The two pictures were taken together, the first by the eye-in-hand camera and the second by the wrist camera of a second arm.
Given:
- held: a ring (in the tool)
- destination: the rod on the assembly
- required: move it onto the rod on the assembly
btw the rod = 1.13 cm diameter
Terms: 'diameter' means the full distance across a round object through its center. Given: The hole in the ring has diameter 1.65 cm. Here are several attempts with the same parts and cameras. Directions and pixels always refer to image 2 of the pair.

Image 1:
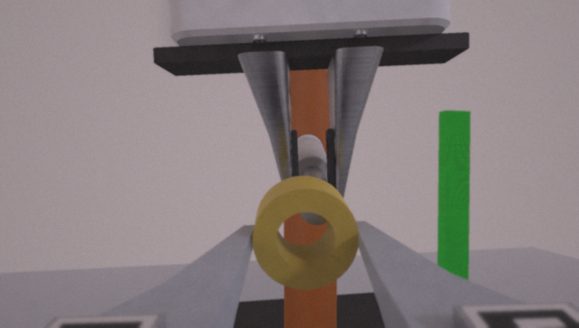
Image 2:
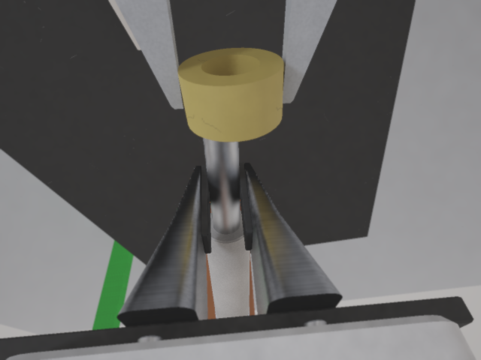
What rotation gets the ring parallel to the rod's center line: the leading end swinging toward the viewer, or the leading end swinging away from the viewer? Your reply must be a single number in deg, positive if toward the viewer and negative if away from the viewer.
0

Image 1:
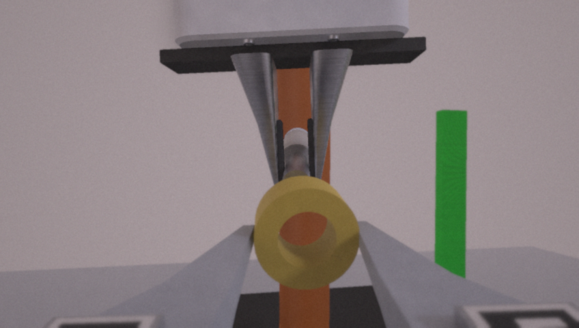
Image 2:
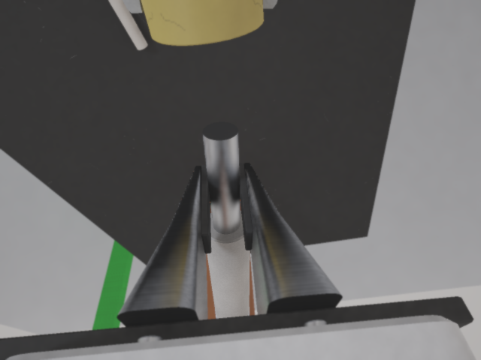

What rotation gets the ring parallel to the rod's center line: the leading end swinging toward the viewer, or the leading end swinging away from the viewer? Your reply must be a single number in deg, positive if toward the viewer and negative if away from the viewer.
0
